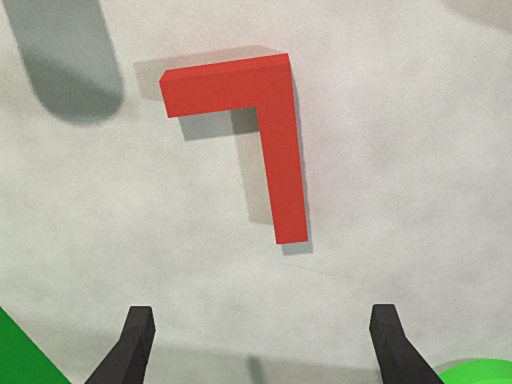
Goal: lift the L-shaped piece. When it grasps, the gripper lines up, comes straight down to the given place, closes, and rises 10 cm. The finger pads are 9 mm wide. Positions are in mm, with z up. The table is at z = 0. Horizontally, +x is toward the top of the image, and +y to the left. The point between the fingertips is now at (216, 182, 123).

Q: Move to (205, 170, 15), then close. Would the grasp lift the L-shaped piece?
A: Yes

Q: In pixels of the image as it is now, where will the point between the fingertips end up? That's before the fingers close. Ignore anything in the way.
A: (283, 181)

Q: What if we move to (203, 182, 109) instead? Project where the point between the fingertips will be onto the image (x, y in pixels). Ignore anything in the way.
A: (261, 313)

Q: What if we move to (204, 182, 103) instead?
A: (261, 299)
